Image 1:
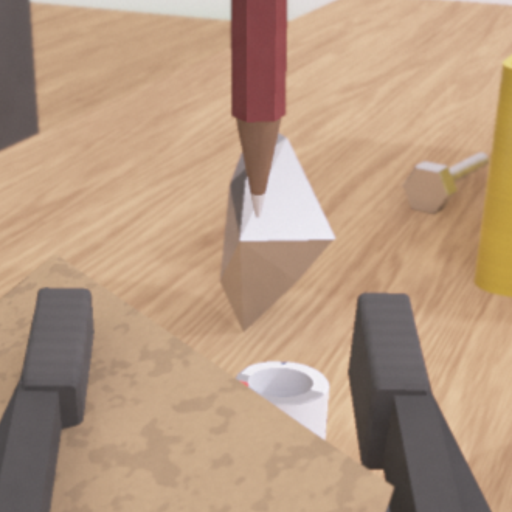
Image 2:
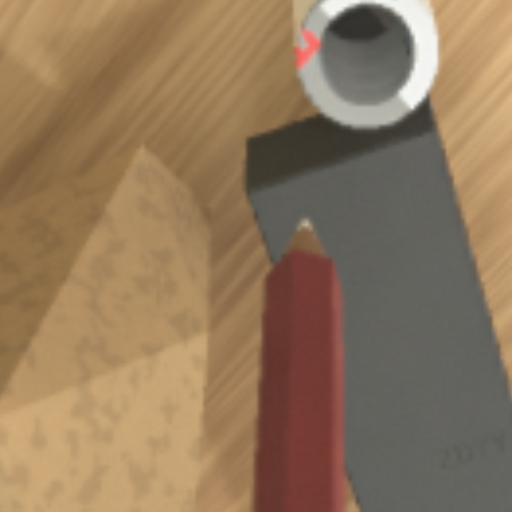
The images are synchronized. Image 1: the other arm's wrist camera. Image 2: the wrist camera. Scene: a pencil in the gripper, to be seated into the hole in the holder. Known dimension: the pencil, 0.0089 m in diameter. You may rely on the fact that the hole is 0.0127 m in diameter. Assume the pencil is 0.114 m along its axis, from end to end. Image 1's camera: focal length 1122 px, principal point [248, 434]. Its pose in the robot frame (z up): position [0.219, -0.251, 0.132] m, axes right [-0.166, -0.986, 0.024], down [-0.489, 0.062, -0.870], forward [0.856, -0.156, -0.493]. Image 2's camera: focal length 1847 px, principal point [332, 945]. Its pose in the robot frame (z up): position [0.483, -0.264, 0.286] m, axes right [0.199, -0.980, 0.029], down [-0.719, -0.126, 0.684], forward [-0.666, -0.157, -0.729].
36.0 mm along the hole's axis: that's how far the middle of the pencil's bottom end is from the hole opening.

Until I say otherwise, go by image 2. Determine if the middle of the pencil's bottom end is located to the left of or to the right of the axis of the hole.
left
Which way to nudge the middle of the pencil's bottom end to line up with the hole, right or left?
right
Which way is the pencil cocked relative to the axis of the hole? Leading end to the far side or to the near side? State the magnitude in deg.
0 degrees
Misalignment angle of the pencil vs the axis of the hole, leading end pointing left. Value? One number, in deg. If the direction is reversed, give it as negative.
-2
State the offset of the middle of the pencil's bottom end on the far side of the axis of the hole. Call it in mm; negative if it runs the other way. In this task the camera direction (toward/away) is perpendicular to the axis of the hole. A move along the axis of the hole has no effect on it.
6
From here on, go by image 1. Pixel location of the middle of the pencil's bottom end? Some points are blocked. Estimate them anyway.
[257, 217]
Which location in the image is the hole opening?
[281, 381]
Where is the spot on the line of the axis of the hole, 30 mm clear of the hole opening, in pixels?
[287, 232]
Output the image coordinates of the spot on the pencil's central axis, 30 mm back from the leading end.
[259, 32]
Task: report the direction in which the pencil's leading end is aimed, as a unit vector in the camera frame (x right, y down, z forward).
[0.00, 0.86, 0.51]
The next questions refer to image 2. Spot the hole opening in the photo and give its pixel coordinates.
[367, 55]
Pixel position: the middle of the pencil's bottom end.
[305, 223]
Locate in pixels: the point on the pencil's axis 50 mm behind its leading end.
[300, 431]
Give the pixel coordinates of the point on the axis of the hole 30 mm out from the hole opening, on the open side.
[378, 140]
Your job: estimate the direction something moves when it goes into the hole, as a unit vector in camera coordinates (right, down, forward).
[-0.03, -0.68, 0.73]
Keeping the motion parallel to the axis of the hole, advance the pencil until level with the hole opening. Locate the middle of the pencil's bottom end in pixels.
[300, 114]
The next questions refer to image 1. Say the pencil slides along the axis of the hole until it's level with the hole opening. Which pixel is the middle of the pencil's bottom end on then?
[252, 405]
